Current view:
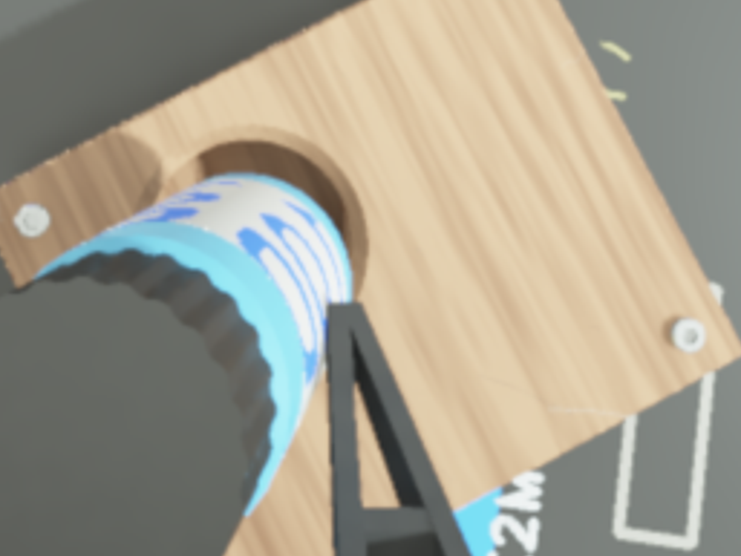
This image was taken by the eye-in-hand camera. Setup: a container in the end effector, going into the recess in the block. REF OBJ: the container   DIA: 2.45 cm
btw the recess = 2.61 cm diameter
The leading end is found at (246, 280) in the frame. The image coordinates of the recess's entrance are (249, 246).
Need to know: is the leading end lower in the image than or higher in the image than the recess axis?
Lower
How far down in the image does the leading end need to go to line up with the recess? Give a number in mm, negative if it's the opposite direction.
-2
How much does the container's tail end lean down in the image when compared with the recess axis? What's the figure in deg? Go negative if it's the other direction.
0
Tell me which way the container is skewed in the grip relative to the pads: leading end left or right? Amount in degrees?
Right, 10°
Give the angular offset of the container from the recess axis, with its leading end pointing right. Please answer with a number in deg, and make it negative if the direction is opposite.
10
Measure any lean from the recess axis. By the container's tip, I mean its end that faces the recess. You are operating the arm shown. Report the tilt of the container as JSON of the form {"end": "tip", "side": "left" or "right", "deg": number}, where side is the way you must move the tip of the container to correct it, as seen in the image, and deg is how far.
{"end": "tip", "side": "left", "deg": 10}
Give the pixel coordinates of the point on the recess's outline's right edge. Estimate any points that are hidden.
(352, 246)
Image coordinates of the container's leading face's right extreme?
(334, 283)
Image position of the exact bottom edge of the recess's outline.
(248, 354)
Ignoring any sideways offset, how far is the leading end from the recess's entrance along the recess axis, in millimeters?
Unclear from nearly end-on: probably 7 to 24 mm. A look from the side would settle it.
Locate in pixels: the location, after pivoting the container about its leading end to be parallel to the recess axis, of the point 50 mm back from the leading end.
(236, 409)
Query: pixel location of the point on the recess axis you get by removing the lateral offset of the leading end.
(247, 265)
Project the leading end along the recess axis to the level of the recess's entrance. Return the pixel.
(247, 260)
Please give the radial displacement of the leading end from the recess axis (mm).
2 mm
